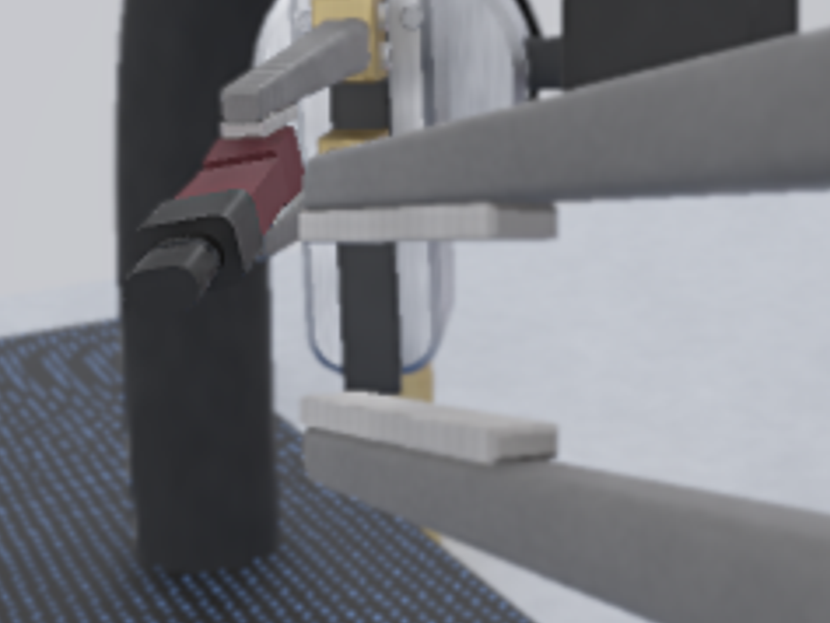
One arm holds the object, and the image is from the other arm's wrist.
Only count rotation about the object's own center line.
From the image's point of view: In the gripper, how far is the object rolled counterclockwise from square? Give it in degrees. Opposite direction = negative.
9

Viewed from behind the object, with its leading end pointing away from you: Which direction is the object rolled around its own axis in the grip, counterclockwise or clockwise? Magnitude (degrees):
clockwise, 9 degrees

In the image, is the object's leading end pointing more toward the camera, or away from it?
toward

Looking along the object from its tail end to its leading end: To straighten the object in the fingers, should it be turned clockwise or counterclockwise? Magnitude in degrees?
counterclockwise, 9 degrees

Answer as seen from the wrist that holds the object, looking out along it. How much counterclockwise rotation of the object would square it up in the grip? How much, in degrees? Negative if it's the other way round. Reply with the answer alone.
9
